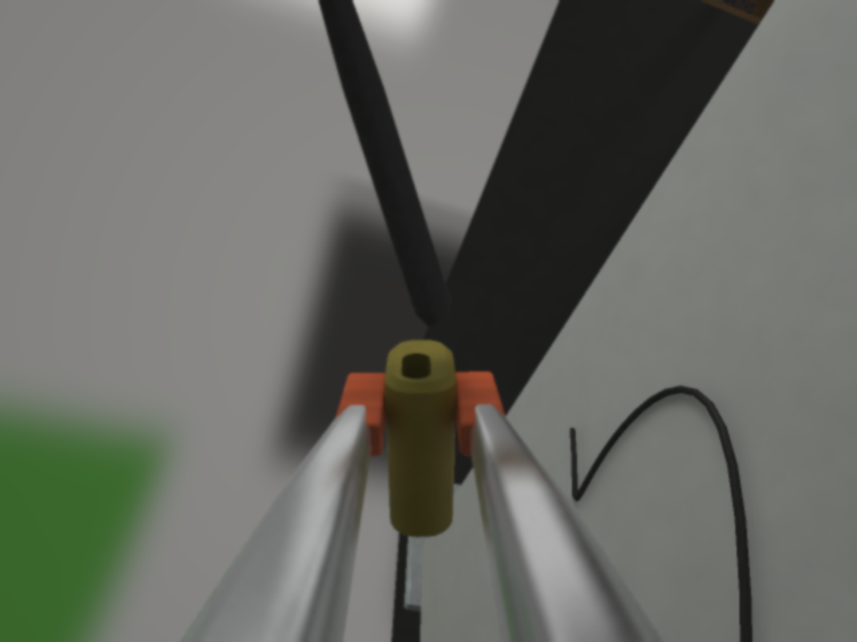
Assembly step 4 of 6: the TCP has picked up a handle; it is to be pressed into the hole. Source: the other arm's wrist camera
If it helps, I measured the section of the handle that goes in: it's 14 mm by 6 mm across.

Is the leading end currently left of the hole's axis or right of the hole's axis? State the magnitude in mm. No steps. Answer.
Right, 6 mm

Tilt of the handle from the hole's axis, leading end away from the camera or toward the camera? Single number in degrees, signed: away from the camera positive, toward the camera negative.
-13.2

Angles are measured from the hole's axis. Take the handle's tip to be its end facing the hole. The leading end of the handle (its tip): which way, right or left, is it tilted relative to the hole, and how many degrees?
Right, 17.6°

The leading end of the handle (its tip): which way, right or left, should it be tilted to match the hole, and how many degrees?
Left, 17.6°

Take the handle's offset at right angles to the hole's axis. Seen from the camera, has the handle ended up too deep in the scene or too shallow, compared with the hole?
Too deep

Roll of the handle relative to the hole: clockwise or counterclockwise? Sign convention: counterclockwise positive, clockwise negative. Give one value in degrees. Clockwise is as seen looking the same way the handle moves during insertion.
-28.6

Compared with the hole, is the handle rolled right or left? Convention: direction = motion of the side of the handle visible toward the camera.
Left

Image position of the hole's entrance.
(416, 365)

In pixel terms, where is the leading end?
(438, 321)

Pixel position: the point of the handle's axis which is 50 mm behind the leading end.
(378, 134)

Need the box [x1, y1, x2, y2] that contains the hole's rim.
[401, 353, 431, 378]

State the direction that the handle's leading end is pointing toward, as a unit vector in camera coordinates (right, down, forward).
[0.30, 0.95, 0.12]

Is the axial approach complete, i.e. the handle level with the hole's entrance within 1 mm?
No

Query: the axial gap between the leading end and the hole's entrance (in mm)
12 mm

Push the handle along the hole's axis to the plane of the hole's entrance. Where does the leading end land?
(437, 361)

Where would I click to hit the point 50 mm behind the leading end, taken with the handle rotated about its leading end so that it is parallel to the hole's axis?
(439, 116)
